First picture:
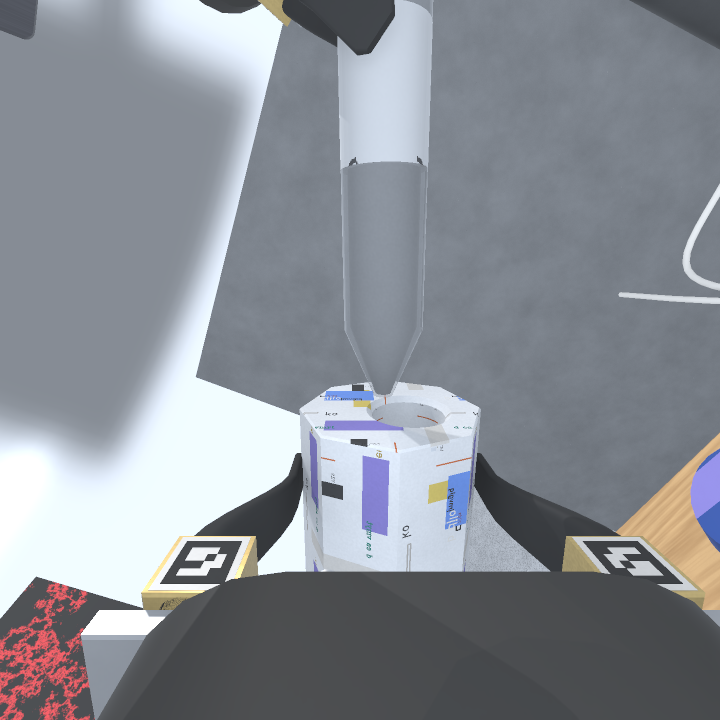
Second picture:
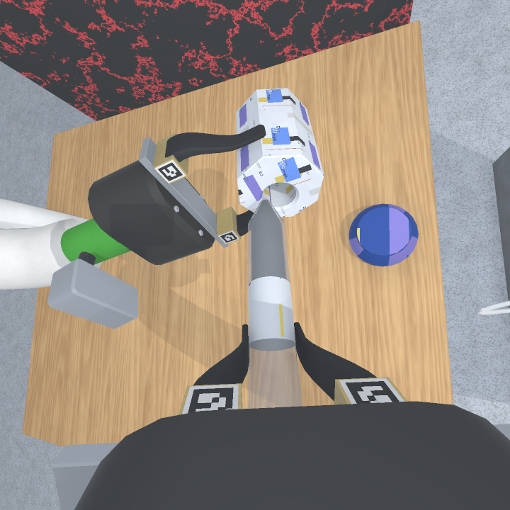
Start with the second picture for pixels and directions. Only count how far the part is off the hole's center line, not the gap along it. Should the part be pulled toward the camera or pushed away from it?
pushed
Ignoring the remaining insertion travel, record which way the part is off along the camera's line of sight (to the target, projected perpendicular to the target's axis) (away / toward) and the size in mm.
Toward, 7.0 mm
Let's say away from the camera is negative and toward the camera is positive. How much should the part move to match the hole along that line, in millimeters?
-7.0 mm
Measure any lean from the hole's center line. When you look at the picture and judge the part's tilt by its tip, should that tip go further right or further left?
The tip should go further left.
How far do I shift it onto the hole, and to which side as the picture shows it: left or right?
10.5 mm to the right
